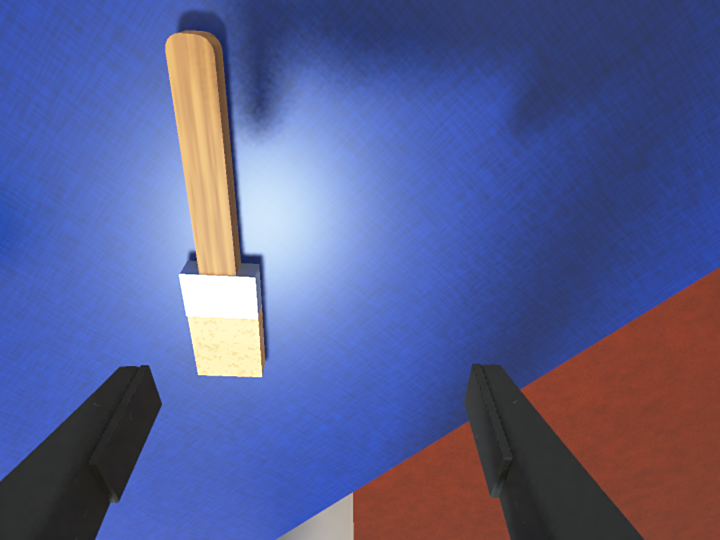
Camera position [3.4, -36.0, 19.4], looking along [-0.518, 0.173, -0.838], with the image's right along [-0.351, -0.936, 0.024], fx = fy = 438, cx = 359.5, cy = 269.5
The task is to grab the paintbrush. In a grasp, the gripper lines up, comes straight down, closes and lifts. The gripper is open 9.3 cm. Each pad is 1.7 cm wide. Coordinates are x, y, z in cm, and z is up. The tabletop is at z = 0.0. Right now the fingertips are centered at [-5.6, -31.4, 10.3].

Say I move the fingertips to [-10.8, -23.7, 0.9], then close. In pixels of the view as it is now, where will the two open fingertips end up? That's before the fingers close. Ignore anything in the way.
[155, 353] and [318, 353]

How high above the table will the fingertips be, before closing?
0.9 cm

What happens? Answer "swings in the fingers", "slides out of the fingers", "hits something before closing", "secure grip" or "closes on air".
secure grip

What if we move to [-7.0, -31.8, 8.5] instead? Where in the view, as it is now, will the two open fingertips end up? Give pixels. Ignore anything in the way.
[208, 368] and [475, 367]

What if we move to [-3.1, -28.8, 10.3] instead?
[24, 352] and [358, 351]
